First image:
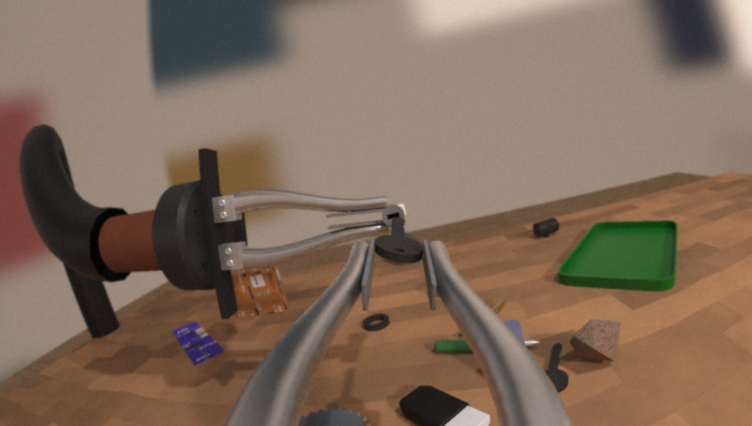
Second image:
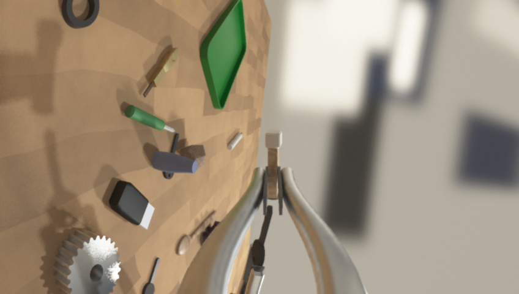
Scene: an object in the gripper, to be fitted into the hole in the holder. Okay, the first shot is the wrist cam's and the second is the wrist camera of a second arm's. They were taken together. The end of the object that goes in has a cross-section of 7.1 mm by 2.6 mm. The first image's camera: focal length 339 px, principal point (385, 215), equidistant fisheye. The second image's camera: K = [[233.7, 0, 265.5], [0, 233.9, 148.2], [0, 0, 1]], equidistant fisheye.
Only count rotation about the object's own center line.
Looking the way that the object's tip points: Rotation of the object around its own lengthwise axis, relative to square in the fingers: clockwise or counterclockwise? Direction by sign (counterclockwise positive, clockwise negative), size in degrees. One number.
-10.8
